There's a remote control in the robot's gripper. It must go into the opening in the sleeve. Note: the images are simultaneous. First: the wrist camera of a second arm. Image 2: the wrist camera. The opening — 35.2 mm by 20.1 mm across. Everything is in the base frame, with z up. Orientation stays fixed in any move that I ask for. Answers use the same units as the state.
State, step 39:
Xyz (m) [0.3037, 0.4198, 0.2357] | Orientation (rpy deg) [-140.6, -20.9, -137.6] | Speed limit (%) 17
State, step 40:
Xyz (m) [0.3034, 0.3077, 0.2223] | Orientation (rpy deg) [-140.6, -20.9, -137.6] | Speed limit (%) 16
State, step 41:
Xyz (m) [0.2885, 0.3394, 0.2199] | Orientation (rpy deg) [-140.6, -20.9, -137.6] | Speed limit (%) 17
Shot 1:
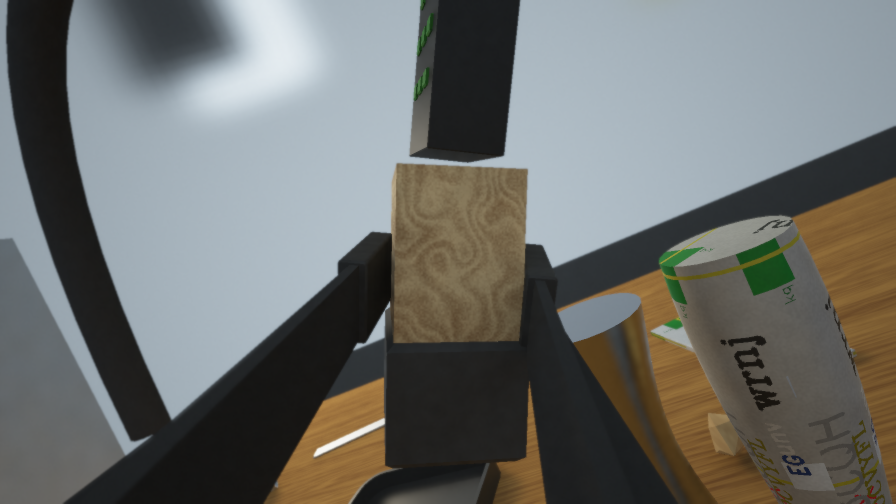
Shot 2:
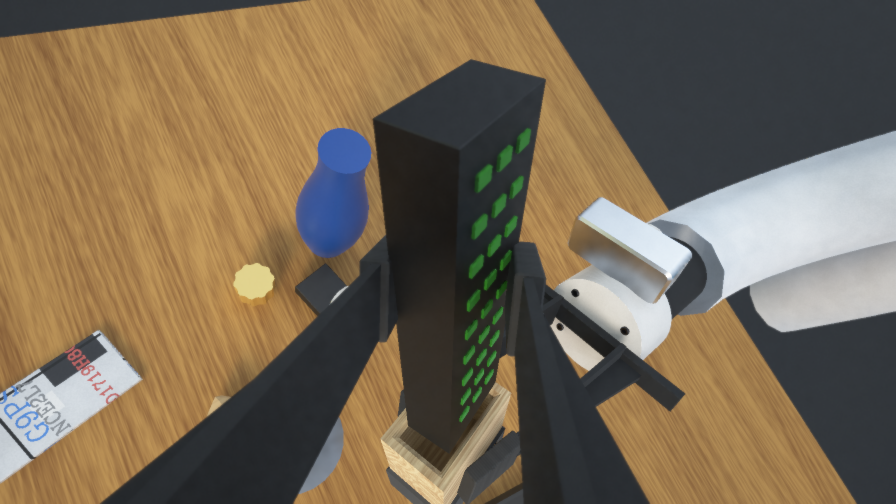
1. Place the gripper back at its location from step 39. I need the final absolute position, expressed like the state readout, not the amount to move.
[0.3037, 0.4198, 0.2357]
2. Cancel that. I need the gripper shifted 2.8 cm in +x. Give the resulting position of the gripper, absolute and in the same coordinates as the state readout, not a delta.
[0.3165, 0.3394, 0.2199]
